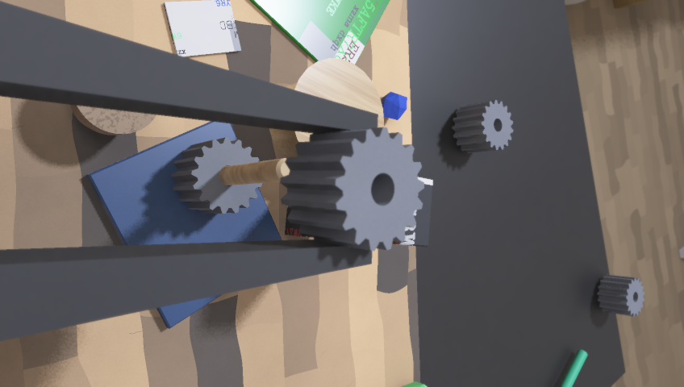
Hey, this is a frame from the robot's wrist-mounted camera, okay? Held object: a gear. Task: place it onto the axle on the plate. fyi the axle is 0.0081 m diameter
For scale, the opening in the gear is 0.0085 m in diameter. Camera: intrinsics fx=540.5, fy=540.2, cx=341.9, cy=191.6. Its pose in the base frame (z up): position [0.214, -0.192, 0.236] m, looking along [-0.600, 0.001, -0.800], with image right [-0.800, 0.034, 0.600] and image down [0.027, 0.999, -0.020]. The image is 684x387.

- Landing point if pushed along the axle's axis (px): (270, 189)
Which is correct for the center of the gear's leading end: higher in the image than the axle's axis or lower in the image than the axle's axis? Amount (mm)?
Lower, 6 mm
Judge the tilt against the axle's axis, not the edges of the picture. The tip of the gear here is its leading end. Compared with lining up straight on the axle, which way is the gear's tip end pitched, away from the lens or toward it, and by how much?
Toward the lens, 3.0°
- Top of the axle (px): (287, 169)
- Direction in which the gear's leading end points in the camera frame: [-0.64, -0.03, 0.76]
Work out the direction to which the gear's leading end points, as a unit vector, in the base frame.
[0.06, -0.05, -1.00]
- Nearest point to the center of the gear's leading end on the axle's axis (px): (344, 163)
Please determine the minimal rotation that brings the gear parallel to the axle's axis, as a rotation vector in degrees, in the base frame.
[3, 3, 0]
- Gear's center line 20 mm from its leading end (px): (373, 188)
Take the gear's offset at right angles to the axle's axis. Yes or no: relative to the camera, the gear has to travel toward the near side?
No
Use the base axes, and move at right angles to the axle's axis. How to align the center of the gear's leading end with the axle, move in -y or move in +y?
-y
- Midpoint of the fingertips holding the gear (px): (359, 188)
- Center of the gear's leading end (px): (325, 186)
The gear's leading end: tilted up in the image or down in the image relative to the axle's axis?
Up
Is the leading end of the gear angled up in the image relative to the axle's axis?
Yes
